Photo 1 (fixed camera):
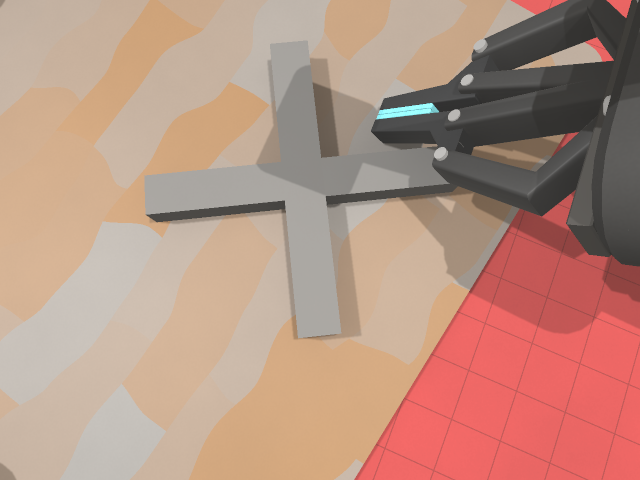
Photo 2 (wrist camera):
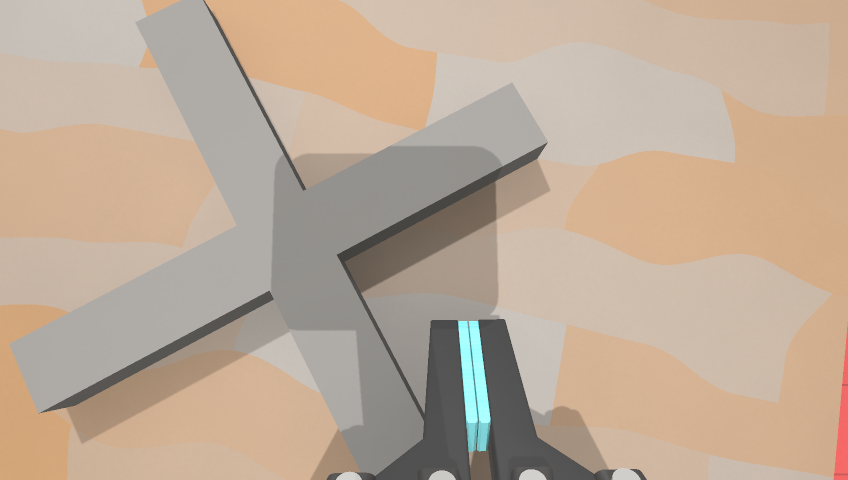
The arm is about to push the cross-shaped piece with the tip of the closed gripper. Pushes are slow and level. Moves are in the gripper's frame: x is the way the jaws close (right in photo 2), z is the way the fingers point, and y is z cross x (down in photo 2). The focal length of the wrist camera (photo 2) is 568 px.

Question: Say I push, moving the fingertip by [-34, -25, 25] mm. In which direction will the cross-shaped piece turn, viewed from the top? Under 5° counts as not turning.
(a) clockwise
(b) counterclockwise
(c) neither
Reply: b

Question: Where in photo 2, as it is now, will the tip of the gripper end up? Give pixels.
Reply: [319, 186]
